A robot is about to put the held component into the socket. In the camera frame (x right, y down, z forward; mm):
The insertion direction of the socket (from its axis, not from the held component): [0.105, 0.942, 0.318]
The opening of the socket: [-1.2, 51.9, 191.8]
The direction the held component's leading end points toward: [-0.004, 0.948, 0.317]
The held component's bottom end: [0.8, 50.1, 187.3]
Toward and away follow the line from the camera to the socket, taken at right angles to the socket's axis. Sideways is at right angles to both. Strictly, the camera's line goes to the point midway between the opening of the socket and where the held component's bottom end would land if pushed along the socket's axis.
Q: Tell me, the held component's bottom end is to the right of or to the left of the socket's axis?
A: Right
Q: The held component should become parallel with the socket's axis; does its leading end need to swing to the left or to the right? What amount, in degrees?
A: 6 degrees right
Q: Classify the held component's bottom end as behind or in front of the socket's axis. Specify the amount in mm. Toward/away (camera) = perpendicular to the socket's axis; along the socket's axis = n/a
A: 3.9 mm in front
